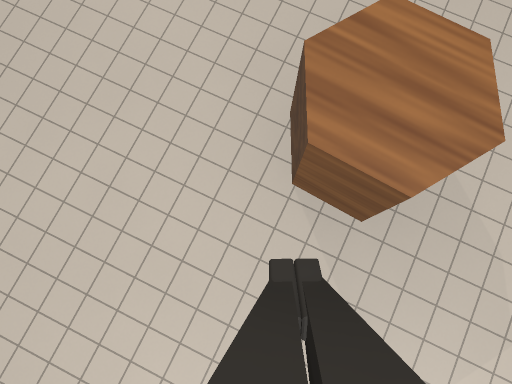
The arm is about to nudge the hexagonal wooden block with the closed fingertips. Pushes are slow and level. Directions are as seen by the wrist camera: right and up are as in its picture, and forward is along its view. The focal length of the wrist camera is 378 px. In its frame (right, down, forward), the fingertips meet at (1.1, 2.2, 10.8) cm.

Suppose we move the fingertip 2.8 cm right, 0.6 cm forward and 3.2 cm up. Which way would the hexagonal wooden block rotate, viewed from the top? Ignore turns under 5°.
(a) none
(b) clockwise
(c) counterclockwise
c
